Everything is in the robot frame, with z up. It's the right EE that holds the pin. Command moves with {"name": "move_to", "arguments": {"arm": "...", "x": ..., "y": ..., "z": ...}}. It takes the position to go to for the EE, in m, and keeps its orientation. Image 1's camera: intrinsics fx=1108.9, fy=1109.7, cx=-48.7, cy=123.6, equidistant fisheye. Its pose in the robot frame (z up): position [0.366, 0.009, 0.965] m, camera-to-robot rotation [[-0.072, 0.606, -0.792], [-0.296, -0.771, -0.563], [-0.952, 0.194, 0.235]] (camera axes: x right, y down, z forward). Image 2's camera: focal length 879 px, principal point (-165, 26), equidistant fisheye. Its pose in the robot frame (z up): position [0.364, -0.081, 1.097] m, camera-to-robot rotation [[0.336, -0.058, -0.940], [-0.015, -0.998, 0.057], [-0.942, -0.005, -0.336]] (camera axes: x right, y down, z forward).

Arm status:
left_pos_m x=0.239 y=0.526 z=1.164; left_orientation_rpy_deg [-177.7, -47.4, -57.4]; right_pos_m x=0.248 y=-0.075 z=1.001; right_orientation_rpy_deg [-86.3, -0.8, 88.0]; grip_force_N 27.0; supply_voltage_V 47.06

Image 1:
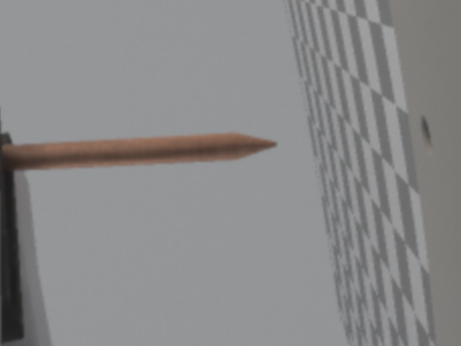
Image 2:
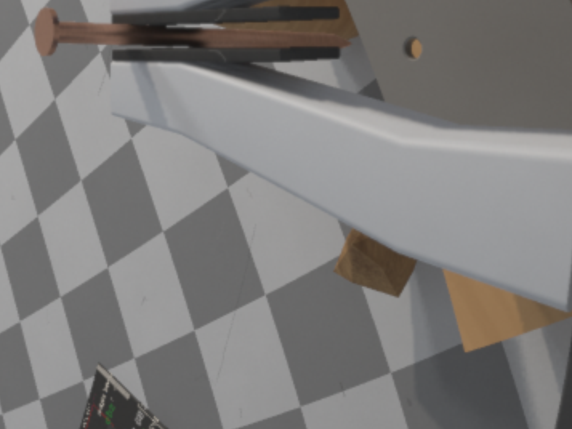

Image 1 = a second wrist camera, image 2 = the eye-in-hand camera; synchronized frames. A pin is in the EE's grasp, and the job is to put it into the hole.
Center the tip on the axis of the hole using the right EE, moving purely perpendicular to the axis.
{"name": "move_to", "arguments": {"arm": "right", "x": 0.250, "y": -0.076, "z": 1.001}}

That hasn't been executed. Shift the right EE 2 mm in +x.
{"name": "move_to", "arguments": {"arm": "right", "x": 0.250, "y": -0.075, "z": 1.001}}
